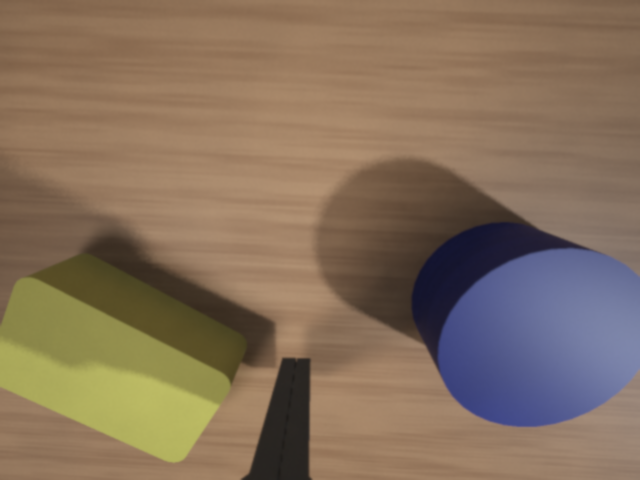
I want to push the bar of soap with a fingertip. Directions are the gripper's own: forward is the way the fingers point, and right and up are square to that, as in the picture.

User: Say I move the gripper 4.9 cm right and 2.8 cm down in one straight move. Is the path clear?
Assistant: Yes.
